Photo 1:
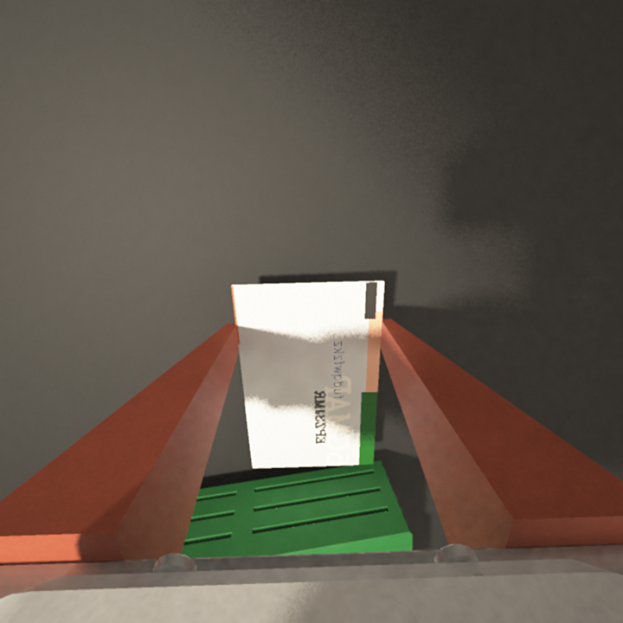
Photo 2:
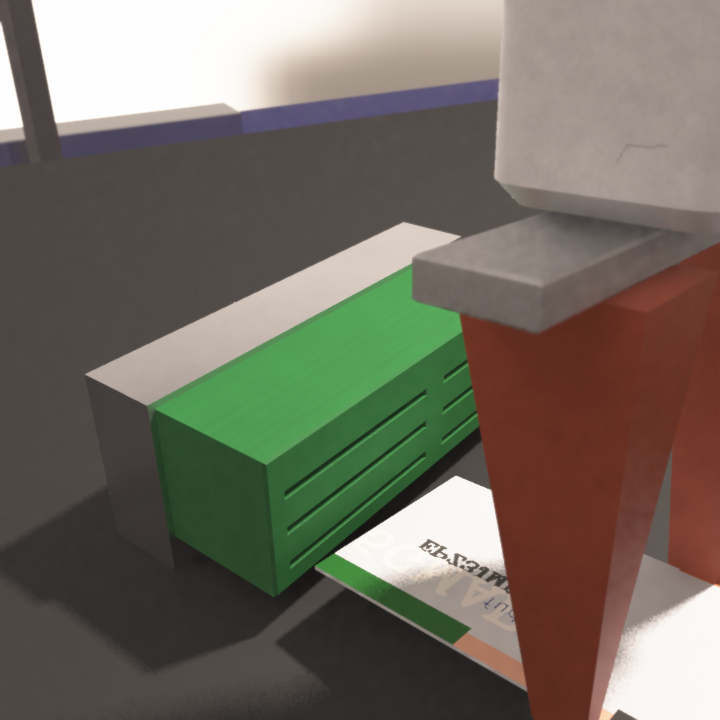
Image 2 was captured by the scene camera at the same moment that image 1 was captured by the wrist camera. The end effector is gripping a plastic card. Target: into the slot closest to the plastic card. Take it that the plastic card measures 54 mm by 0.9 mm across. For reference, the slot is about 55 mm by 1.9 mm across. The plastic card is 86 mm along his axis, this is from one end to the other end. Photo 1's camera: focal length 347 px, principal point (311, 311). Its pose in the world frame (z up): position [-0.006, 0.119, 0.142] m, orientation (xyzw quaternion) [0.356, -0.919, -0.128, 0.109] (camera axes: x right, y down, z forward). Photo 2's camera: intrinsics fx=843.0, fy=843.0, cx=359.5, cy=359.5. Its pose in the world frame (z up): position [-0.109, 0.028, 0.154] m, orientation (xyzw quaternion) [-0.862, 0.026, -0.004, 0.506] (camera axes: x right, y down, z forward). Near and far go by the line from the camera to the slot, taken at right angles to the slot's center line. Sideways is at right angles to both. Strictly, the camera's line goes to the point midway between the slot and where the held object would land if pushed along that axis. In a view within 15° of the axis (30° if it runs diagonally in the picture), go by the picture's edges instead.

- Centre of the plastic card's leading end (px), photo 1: (313, 465)
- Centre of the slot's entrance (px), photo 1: (315, 480)
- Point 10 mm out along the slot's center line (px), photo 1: (313, 463)
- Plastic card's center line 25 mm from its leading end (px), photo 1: (311, 421)
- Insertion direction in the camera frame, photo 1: [0.09, 0.94, 0.32]
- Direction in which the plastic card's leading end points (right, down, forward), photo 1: [0.02, 0.92, 0.38]
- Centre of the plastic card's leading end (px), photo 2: (390, 518)
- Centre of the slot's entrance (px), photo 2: (363, 504)
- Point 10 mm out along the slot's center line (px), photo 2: (395, 520)
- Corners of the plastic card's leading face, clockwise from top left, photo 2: (318, 562), (452, 477), (452, 480), (318, 566)
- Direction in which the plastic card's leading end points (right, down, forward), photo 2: [-0.74, -0.25, 0.63]
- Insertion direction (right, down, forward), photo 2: [-0.78, -0.29, 0.55]
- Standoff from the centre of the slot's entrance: 8.4 mm
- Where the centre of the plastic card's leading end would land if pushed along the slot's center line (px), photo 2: (364, 505)
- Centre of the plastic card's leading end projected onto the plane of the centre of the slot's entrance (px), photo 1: (314, 480)
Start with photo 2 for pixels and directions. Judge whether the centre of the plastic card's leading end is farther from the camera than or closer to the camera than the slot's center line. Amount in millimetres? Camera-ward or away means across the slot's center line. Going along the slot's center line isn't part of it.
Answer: 0.3 mm farther
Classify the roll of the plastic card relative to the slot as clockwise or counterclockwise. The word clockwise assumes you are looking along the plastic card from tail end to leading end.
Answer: Clockwise
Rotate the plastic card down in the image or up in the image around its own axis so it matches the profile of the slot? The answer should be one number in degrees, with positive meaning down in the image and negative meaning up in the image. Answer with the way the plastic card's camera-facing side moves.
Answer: 5.5
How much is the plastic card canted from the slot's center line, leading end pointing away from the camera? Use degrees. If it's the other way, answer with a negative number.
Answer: 5.3
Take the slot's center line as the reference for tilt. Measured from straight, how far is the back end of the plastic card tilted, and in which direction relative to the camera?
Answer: 5.3°, toward the camera
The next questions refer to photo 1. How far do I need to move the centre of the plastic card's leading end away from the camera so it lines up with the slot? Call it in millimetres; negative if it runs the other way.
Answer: -0.2
